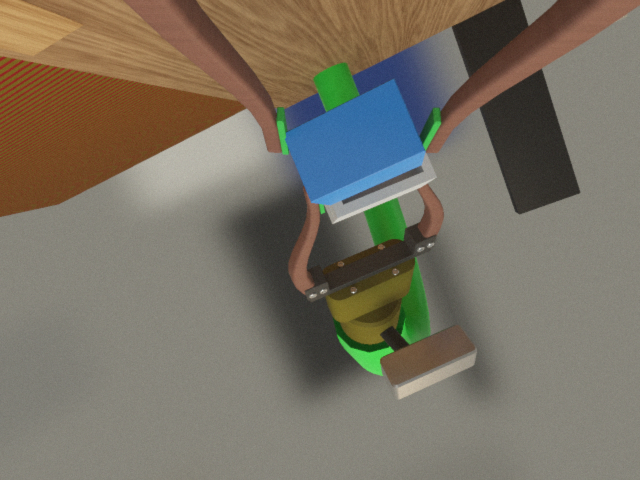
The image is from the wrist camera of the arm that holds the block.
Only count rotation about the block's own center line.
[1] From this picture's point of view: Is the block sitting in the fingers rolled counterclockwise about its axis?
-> Yes
